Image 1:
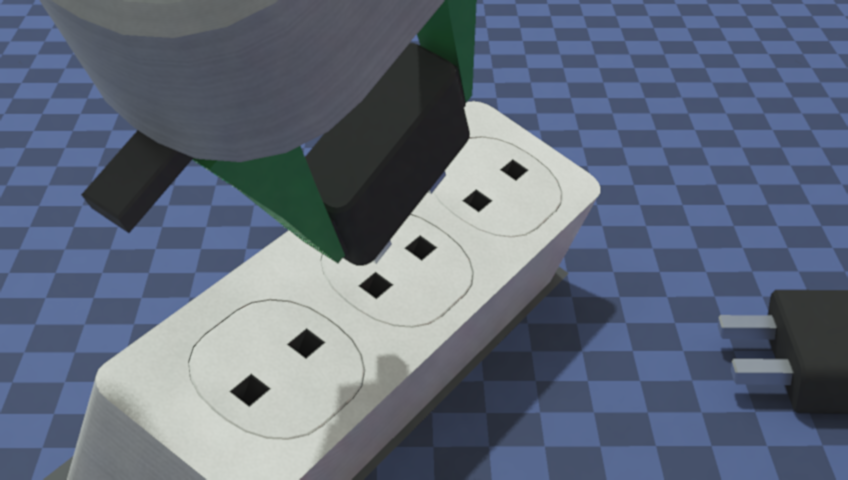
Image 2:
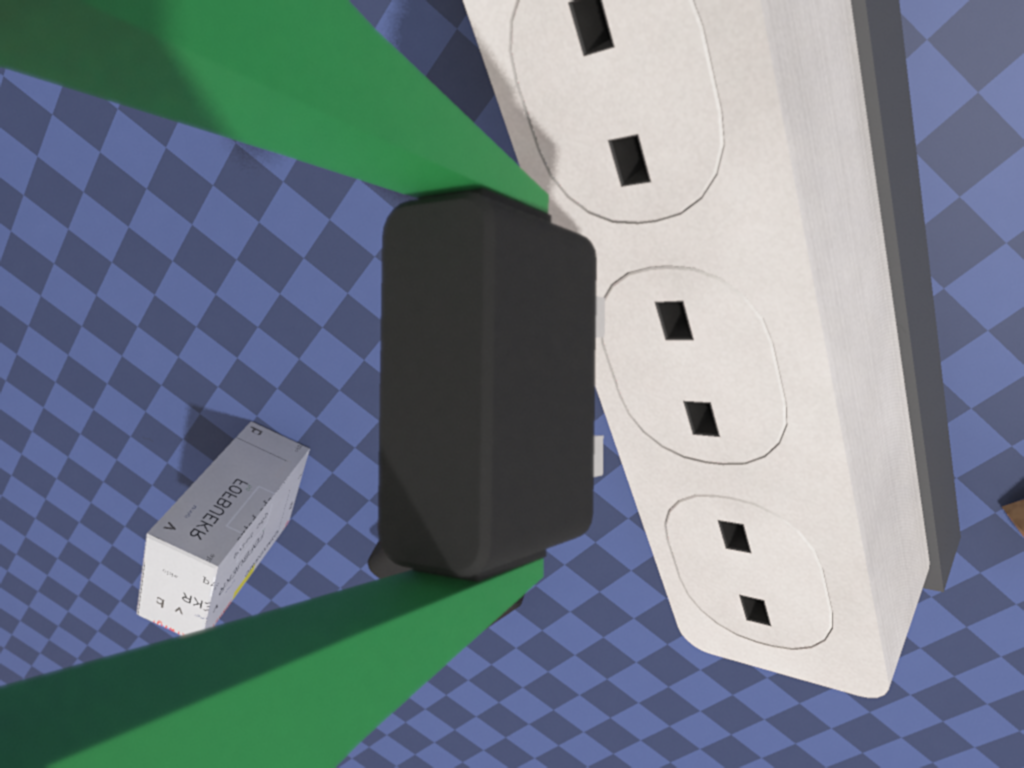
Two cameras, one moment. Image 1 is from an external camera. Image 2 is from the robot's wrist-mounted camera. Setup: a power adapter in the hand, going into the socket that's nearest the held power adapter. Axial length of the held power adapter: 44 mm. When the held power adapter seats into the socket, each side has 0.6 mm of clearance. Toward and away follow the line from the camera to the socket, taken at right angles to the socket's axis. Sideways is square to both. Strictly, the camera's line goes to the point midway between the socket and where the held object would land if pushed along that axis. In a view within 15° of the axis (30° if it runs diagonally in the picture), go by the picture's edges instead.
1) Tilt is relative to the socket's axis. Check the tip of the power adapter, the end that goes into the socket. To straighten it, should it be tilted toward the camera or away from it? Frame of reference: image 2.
Toward the camera
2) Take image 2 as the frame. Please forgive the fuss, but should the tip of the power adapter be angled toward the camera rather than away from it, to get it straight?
Yes
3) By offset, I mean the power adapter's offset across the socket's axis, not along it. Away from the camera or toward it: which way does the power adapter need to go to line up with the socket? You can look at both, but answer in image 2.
away
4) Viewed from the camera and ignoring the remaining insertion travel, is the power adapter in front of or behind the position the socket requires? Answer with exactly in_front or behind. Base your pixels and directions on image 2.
in_front
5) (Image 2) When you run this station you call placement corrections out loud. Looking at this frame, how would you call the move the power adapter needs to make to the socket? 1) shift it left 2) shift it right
2
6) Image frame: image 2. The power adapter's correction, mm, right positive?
10.8 mm
